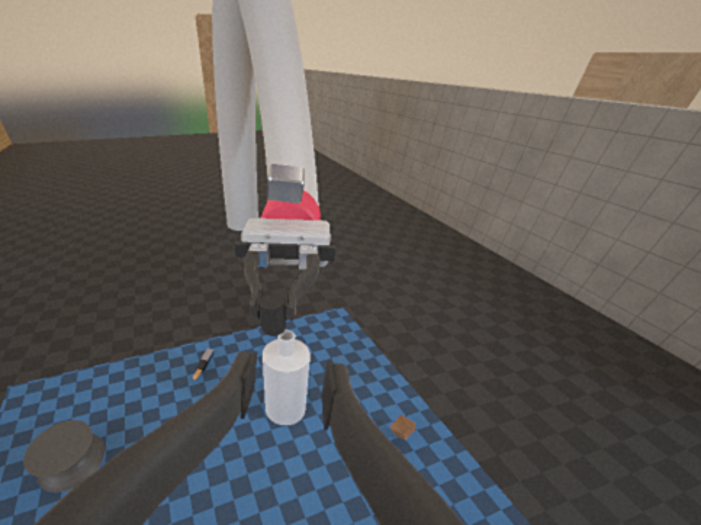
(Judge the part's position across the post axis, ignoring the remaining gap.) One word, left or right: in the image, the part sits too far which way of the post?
left

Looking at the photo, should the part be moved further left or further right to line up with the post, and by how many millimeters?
Further right, 10.4 mm

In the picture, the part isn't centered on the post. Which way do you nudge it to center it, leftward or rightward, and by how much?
Rightward, 10.4 mm

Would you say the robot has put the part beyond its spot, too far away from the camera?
No

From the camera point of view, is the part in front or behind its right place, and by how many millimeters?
In front, 5.1 mm
